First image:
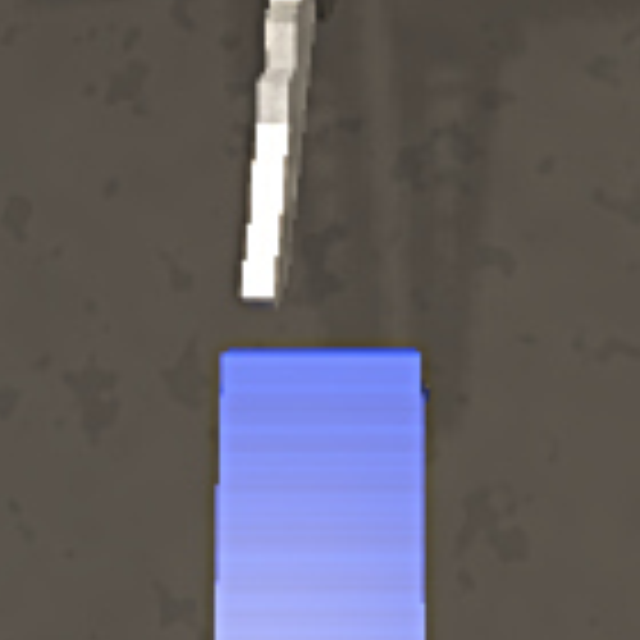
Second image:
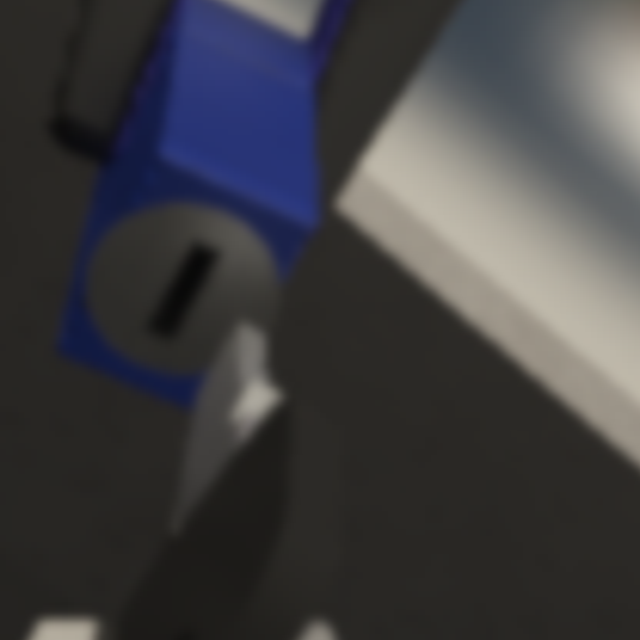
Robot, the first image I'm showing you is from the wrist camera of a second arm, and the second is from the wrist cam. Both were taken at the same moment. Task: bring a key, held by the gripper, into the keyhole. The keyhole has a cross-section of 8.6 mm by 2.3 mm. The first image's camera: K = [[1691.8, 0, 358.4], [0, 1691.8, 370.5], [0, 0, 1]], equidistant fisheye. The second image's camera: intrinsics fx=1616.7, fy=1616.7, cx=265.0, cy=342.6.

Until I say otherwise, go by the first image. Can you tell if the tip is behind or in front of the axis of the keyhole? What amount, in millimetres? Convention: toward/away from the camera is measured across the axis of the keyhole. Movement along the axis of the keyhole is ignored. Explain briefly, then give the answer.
The first image: tip at (260, 302), keyhole at (324, 395)
The second image: tip at (243, 342), keyhole at (182, 291)
Let g be the gap along the axis, d the offset away from the first image's camera, and s the offset to the right in the first image
s ≈ -4.5 mm
In the first image it looks 6.3 mm out along the axis: 0.95 g - 0.32 d - 0.01 s = 6.3
In the second image it looks 3.1 mm out along the axis: 0.48 g + 0.83 d - 0.27 s = 3.1
Solving: g = 6.2 mm, d = -1.3 mm
Answer: In front, 1.3 mm

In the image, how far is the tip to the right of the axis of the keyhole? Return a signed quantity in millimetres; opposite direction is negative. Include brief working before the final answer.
Tip at (260, 302), keyhole at (324, 395)
Gap along the axis ≈ 6.2 mm
Pushed straight in, it lands at (258, 388)
Its miss has a component of 66.1 px to the left
Scale that way ≈ 14.85 px/mm
Offset = 66.1 / 14.85 = 4.5 mm
Answer: -4.5

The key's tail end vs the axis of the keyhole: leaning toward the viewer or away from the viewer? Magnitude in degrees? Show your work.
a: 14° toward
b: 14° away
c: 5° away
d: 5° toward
Tip at (260, 302)
20 mm back along its center line: (288, 37)
If it were straight, that would be at (266, 48)
The difference has a component of 13.5 px toward the viewer
At about 6.94 px/mm, that's 13.5 / 6.94 = 1.9 mm
Its tail end leans asin(1.9 / 20) = 5° that way, so its tip points away from the viewer
Answer: d
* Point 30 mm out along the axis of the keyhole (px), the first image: (327, 14)
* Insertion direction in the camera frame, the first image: [0.00, 0.94, -0.33]
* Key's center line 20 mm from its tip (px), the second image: (225, 477)
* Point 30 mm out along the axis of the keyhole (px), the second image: (155, 542)
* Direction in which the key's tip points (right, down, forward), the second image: [0.04, -0.40, 0.92]
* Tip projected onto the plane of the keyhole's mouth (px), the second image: (245, 299)
